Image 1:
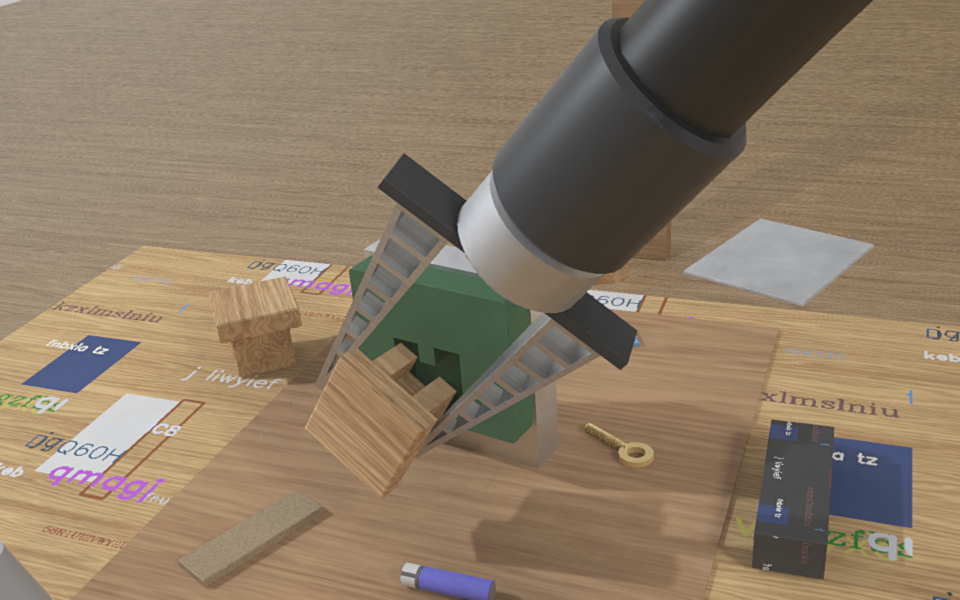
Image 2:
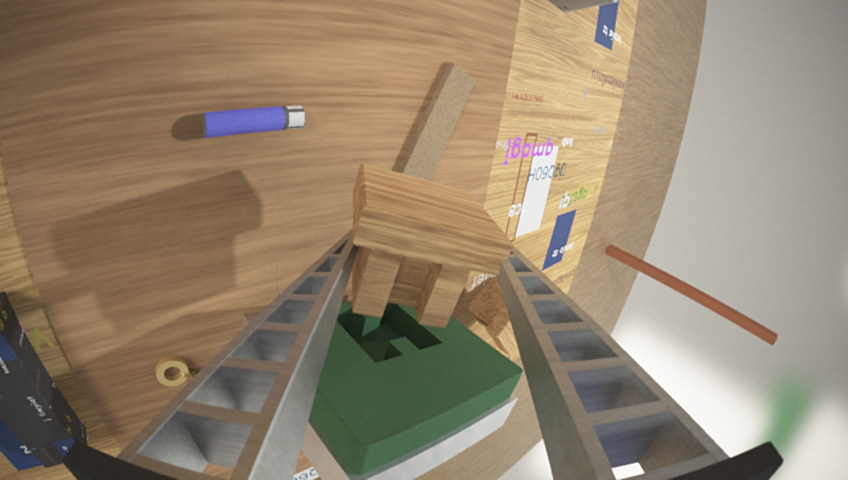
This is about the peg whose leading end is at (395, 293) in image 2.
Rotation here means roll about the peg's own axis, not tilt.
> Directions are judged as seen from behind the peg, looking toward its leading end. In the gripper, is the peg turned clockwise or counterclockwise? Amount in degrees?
Counterclockwise, 10°
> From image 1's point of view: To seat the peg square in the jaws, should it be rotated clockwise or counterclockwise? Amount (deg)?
Clockwise, 10°
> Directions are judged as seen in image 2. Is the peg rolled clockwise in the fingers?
No
